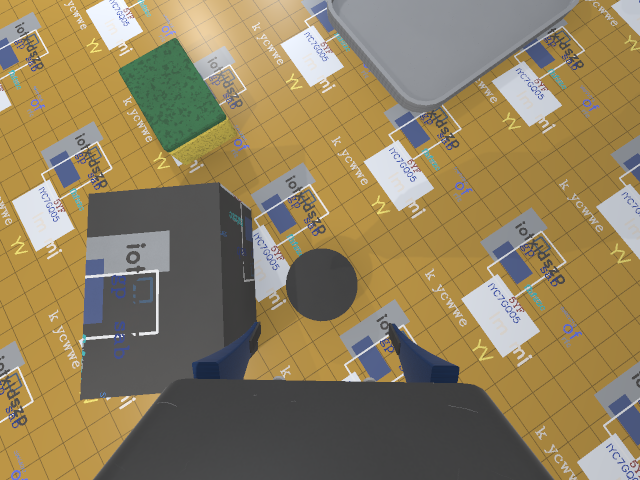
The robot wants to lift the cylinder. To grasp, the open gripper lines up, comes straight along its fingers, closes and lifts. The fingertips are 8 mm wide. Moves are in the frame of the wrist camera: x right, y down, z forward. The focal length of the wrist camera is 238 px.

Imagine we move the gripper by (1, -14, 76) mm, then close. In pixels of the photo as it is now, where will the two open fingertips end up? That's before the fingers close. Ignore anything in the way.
(281, 282) and (366, 283)

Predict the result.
It's held firmly, and lifts cleanly.

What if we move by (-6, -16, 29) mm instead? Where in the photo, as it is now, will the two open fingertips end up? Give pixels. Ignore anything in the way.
(262, 292) and (369, 293)

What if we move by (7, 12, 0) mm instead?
(271, 346) and (398, 348)

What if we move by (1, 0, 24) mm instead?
(269, 315) and (380, 316)

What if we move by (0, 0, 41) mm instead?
(273, 308) and (373, 309)

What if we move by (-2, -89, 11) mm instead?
(261, 191) and (380, 191)

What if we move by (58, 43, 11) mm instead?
(349, 384) and (468, 386)

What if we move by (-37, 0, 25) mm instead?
(220, 314) and (328, 316)

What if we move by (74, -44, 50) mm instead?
(362, 253) and (459, 254)
